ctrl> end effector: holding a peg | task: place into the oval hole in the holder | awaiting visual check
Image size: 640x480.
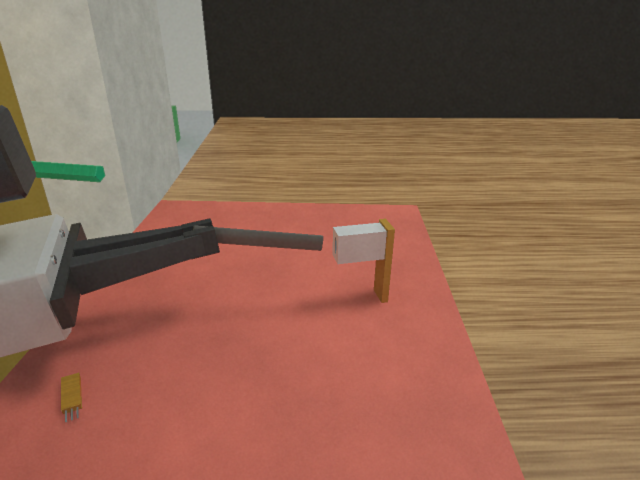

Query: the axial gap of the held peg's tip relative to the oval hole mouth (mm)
8.3 mm

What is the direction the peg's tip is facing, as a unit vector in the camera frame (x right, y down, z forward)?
[0.99, 0.07, 0.14]

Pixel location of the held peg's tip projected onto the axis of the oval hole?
[322, 247]

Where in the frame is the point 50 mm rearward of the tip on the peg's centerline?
[241, 237]

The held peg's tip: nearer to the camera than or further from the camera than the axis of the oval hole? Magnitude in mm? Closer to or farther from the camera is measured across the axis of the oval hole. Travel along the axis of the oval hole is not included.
Hard to tell from this view: probably between 11.0 mm nearer and 0.0 mm. A closer look or another angle would help.

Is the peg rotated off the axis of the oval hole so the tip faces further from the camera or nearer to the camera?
nearer

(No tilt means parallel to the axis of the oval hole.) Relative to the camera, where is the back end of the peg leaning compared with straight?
Away from the camera

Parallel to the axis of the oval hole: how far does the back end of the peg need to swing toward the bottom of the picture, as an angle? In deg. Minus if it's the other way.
10

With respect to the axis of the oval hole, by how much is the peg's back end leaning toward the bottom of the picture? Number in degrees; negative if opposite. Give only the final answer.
-10

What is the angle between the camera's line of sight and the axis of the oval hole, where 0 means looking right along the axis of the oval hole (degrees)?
76 degrees

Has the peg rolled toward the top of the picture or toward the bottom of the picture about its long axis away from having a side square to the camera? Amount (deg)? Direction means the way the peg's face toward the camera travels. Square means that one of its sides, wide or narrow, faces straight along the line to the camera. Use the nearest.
Hard to tell from this view: somewhere between 17 degrees down and 44 degrees down. I'd look again from closer, or from another side.

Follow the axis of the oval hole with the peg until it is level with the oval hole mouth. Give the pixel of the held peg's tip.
[335, 241]

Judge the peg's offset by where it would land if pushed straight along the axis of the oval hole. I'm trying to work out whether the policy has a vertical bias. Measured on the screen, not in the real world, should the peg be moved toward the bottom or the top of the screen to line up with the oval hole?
Bottom

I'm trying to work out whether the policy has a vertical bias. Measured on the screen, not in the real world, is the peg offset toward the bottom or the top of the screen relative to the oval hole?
Top

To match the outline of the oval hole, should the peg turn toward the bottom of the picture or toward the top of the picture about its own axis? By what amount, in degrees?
Unclear from this view: probably between 4 degrees up and 24 degrees down. A closer look or another angle would help.

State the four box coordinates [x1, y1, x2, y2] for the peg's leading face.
[321, 236, 323, 249]

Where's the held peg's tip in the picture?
[322, 243]

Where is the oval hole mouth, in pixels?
[335, 245]
